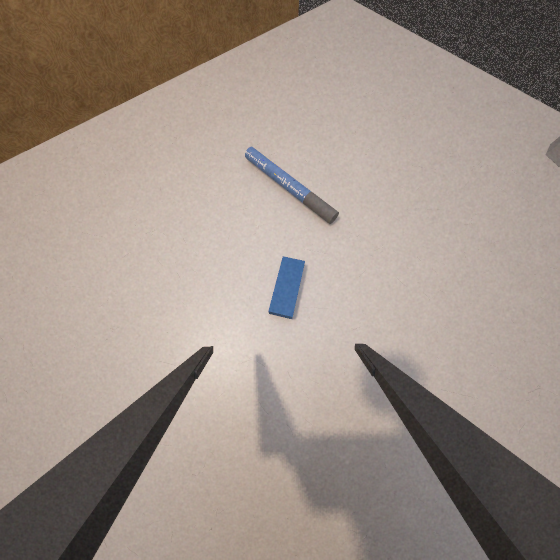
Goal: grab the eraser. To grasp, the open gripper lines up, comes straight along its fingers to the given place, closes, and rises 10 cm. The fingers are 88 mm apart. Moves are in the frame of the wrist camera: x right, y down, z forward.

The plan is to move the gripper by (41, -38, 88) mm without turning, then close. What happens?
A finger hits the eraser on the way in.

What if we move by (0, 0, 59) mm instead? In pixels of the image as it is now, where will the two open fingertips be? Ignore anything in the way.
(232, 328) and (332, 327)

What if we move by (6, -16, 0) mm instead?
(223, 323) and (364, 321)

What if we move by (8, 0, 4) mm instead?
(227, 347) and (365, 344)

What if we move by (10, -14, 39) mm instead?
(240, 317) and (351, 315)

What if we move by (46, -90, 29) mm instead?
(285, 217) and (403, 214)

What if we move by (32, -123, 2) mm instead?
(265, 153) and (404, 150)

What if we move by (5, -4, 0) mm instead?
(222, 342) and (363, 340)

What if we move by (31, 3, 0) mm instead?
(263, 352) and (404, 350)
